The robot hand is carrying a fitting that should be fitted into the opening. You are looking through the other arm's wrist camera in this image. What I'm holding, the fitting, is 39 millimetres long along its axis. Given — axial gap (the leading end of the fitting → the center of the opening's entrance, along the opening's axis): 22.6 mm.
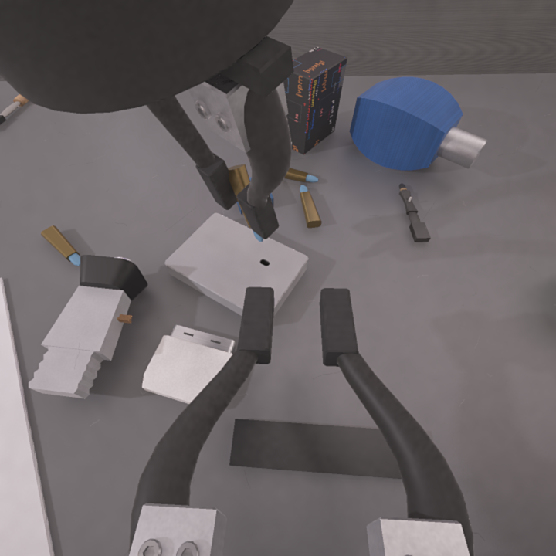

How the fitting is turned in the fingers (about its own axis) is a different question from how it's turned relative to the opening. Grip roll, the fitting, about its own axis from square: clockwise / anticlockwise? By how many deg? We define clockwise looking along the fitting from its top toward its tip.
Unclear from this view: probably between 18° clockwise and 14° anticlockwise. A closer look or another angle would help.

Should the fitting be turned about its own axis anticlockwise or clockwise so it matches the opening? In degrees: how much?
Unclear from this view: somewhere between 6° clockwise and 26° anticlockwise. I'd look again from closer, or from another side.

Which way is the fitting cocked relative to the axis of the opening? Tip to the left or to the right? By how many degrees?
Right, 16°

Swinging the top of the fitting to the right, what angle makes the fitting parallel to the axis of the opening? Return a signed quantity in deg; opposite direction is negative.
16

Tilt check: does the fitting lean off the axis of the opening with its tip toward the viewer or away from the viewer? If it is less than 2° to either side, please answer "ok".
Toward

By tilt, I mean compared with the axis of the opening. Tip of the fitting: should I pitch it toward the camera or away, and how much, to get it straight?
Away, 27°

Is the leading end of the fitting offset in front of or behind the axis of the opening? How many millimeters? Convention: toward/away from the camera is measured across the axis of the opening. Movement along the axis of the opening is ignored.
In front, 2 mm

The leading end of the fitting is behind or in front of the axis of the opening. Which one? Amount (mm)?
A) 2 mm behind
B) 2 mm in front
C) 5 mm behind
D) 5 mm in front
B
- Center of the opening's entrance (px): [264, 262]
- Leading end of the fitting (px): [261, 241]
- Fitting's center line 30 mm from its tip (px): [241, 186]
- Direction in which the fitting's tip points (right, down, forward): [0.29, 0.82, 0.49]
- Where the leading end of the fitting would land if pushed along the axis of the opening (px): [262, 266]
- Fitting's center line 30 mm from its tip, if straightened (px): [259, 197]
